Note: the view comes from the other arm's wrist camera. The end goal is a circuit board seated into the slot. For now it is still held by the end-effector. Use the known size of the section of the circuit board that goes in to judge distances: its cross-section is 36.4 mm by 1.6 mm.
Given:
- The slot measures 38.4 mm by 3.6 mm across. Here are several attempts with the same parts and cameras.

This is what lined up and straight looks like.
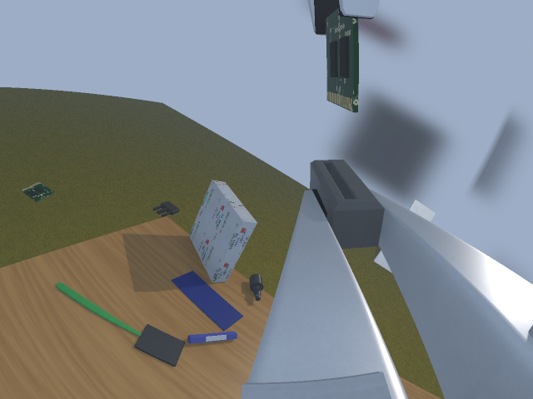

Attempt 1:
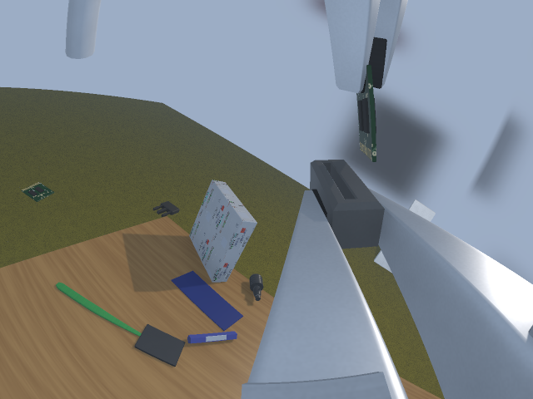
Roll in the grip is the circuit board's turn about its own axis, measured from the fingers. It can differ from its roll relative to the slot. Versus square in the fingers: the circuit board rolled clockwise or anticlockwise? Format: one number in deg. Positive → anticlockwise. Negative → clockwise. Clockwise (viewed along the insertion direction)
+32

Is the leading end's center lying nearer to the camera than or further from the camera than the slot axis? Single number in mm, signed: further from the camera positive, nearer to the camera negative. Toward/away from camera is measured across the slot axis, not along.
+15.5

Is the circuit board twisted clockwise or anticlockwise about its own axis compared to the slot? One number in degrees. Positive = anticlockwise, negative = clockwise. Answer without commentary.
-11

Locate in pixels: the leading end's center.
(366, 154)

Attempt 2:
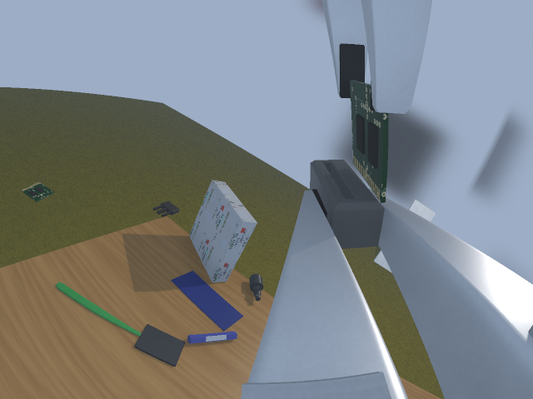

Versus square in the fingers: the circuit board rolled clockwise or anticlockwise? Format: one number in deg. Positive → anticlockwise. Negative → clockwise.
0

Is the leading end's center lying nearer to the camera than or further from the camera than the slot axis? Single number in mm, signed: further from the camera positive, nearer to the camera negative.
-2.5

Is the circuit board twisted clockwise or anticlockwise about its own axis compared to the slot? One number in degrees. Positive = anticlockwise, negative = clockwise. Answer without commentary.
-2

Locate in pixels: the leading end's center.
(366, 179)

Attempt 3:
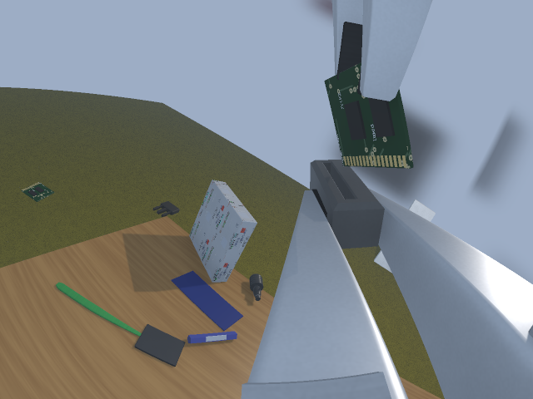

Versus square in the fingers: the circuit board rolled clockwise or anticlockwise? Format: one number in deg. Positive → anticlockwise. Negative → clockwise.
+23

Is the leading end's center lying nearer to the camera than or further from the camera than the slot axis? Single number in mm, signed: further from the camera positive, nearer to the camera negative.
-7.2

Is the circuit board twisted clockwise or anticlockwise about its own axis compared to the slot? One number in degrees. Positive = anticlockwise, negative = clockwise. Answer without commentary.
+20

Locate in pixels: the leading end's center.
(373, 166)

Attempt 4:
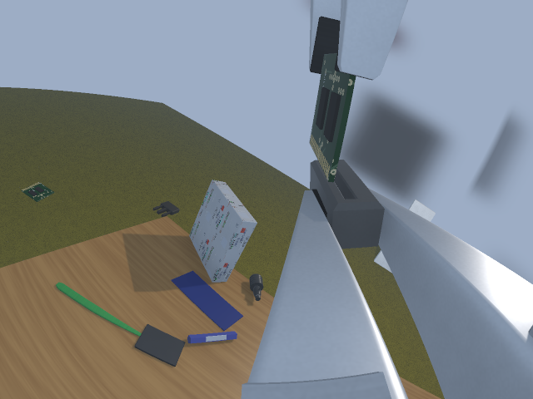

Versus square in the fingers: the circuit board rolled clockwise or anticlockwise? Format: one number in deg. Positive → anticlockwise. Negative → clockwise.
0

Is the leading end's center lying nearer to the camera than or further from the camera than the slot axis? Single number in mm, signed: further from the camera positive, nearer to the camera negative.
-11.9

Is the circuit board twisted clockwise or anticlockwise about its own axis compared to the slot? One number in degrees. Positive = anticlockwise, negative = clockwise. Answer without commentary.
0

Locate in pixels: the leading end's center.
(319, 159)

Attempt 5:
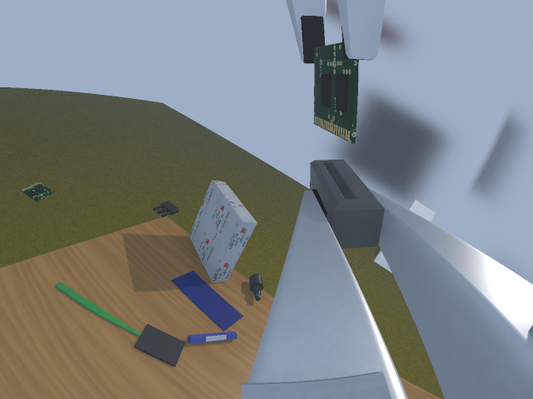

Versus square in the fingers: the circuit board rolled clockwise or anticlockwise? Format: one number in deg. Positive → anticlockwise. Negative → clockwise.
0

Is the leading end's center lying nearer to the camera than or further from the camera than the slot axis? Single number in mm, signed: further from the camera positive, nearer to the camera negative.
+9.9

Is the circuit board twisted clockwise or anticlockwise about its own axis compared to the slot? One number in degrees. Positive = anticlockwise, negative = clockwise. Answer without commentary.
+11

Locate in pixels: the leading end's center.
(331, 132)
